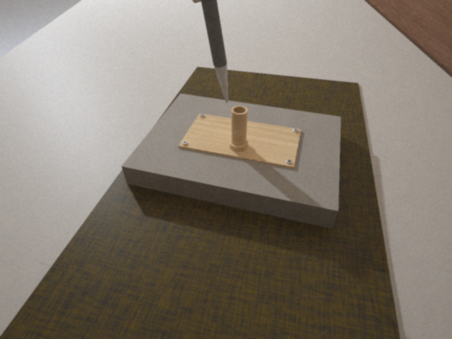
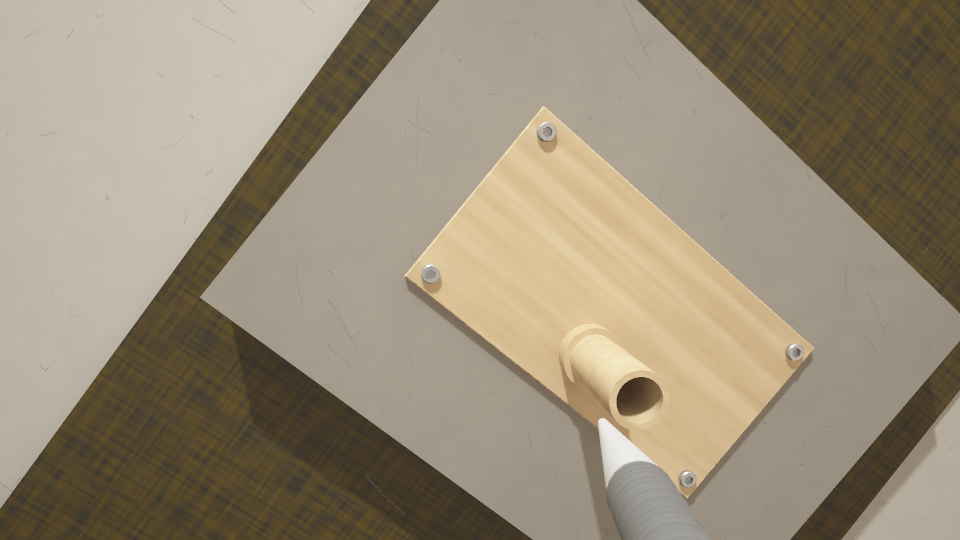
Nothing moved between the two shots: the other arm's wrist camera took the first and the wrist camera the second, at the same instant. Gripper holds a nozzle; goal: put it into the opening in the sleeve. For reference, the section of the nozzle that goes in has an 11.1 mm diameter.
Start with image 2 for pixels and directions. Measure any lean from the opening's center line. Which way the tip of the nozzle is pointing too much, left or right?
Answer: It points too much to the right.
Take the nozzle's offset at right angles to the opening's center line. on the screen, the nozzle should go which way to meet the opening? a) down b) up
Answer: b
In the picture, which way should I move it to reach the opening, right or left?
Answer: right
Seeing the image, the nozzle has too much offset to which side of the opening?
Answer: The left
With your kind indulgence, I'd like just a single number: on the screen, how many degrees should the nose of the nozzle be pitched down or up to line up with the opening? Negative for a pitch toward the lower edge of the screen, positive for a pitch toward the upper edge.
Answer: +3°
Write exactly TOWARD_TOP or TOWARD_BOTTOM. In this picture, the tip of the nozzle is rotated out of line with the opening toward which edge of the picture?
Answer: TOWARD_BOTTOM
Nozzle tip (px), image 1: (227, 102)
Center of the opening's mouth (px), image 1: (239, 109)
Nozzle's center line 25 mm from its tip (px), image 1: (222, 77)
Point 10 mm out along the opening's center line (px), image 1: (239, 100)
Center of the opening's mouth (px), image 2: (639, 400)
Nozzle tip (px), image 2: (602, 422)
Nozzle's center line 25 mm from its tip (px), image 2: (625, 466)
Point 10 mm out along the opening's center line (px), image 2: (655, 415)
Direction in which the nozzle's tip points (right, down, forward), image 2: [0.02, -0.08, 1.00]
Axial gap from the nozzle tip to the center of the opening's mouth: 11.4 mm
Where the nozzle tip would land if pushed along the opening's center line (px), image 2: (588, 405)
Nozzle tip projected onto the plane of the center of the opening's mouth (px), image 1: (227, 113)
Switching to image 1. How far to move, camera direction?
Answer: 6.2 mm away from the camera.
